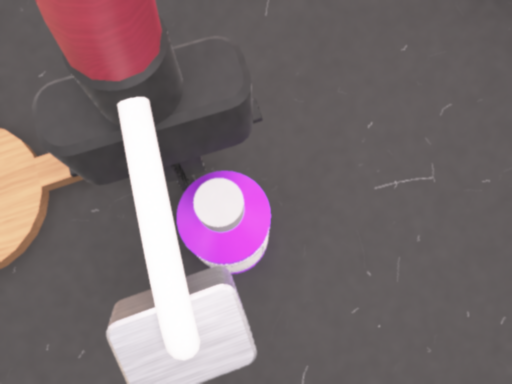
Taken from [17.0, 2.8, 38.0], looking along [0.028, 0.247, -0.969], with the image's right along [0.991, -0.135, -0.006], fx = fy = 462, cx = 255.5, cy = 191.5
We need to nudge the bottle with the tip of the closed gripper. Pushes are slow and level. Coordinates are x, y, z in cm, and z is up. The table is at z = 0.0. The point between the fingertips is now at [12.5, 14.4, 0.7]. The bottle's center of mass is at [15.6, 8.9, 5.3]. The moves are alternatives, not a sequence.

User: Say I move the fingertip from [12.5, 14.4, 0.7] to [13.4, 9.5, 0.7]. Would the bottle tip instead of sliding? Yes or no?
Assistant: No

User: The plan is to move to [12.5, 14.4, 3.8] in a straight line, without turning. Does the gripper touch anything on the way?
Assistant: No.
